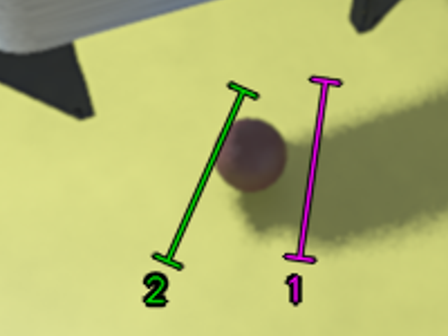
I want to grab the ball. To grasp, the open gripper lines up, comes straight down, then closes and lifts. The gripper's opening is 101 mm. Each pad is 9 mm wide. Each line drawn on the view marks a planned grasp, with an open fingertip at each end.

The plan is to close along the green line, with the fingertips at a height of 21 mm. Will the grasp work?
No
